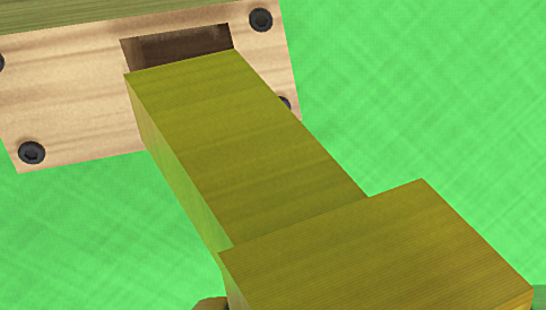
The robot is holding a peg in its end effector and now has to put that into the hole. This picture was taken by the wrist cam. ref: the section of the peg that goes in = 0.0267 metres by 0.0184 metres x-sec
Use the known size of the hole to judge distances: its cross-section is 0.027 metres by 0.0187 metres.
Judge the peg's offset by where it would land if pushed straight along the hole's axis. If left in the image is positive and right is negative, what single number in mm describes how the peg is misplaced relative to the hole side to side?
-0.6 mm

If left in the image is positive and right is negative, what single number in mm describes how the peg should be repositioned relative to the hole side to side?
+0.6 mm

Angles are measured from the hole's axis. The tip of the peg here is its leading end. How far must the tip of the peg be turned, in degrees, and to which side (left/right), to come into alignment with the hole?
18 degrees, right

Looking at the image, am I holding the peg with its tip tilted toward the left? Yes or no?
Yes

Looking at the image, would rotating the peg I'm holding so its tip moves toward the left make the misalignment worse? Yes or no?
Yes

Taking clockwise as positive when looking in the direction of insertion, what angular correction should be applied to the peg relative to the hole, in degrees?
-3°

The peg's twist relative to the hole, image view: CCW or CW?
CW

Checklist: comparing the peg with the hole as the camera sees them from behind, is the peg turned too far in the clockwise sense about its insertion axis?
Yes

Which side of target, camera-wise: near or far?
Far.

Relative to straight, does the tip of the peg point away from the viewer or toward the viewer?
toward
